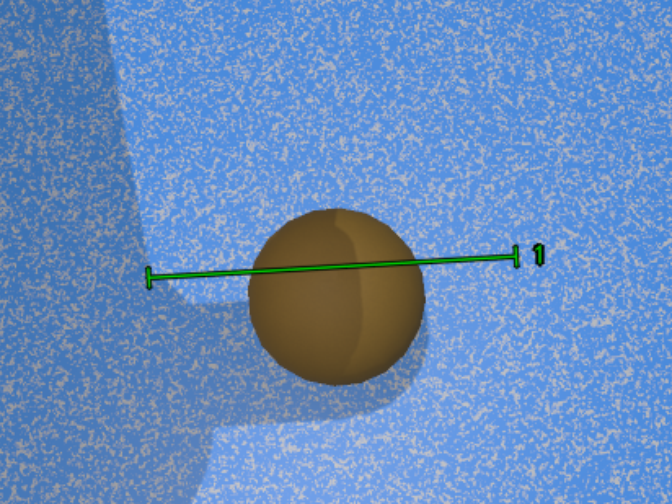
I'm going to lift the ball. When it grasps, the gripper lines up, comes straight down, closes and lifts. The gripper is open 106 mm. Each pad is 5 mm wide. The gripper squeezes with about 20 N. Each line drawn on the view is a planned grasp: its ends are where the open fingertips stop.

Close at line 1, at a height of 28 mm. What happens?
It's held firmly, and lifts cleanly.
